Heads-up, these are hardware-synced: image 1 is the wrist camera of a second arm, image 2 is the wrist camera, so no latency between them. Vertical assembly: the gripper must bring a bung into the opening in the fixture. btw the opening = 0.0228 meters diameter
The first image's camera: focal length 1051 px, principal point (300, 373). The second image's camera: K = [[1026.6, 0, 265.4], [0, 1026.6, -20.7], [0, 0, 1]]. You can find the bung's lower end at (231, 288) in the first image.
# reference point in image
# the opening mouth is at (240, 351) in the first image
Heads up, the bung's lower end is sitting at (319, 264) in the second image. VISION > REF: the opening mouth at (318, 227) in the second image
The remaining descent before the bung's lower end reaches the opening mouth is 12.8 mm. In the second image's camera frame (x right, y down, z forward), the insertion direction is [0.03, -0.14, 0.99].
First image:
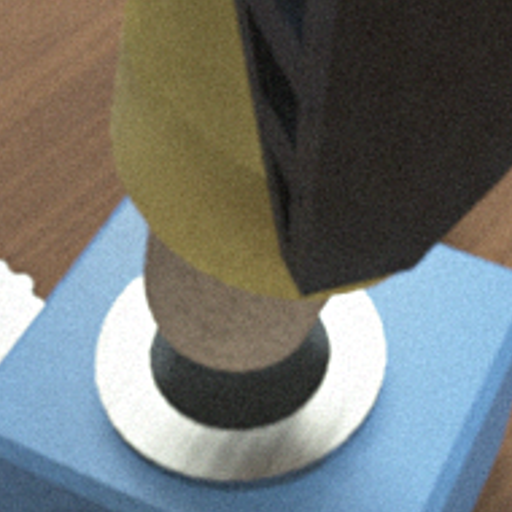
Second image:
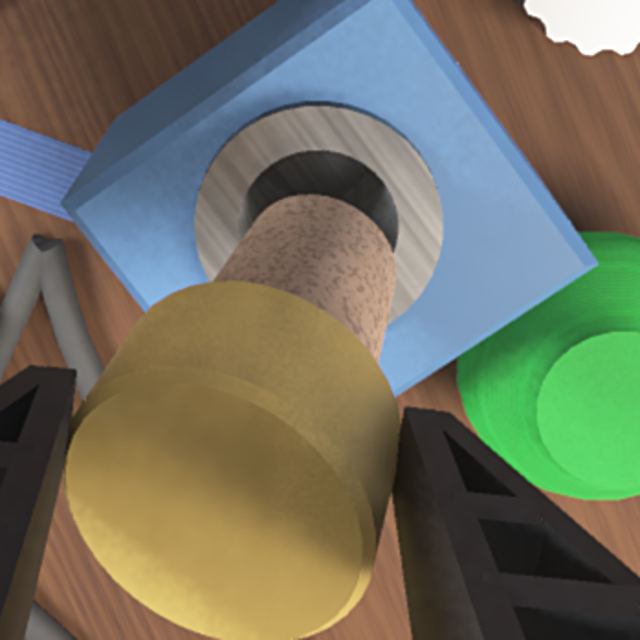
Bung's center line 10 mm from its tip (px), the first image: (247, 244)
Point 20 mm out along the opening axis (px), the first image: (226, 247)
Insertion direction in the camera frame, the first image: [0.02, 0.54, 0.84]
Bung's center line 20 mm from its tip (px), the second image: (277, 361)
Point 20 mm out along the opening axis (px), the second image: (320, 289)
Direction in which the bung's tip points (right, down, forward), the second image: [0.29, -0.29, 0.91]
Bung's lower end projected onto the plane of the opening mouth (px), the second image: (318, 226)
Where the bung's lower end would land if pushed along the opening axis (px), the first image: (239, 351)

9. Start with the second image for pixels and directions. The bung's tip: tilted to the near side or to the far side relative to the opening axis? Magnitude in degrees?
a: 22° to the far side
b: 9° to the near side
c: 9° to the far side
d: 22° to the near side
b

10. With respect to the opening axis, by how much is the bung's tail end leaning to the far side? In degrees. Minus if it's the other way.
9

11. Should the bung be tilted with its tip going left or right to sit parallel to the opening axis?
Left

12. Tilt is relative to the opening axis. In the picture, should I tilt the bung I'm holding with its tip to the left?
Yes

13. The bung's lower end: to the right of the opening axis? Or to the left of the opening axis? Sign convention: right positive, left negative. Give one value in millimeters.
0.0

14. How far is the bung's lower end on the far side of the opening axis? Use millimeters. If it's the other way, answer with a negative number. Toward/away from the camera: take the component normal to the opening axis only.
-0.1

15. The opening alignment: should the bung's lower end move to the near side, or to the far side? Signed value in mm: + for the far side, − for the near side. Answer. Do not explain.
0.1

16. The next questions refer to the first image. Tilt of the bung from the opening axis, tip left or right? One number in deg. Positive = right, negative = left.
-13

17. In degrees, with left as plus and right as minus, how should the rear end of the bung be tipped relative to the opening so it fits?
+13°
